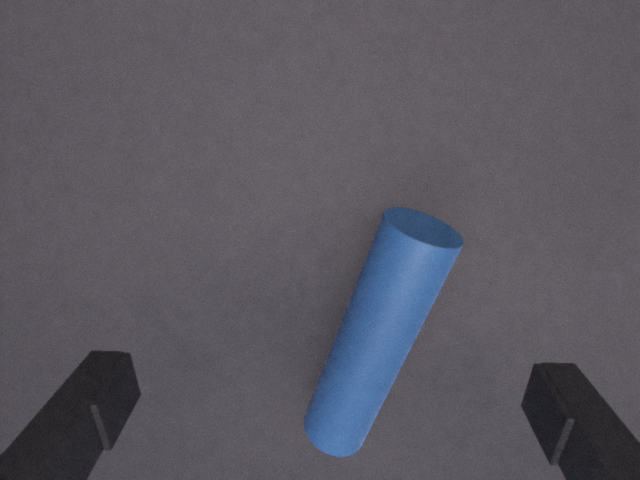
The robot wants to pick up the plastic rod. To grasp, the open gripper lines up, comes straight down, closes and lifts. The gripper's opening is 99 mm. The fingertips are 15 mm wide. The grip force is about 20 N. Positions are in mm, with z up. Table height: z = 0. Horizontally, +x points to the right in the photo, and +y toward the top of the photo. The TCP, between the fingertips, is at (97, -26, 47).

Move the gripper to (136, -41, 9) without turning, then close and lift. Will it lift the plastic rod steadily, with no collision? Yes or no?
Yes
